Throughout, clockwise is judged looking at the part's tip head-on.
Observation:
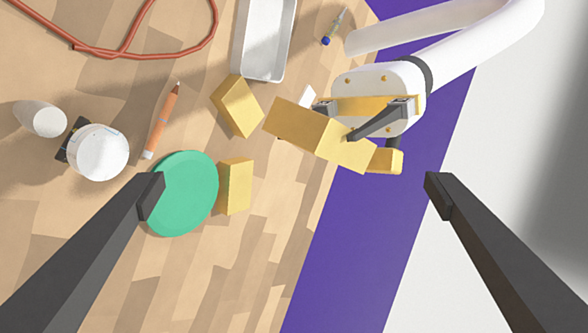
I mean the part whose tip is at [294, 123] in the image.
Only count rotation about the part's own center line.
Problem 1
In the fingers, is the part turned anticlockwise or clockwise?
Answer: Clockwise
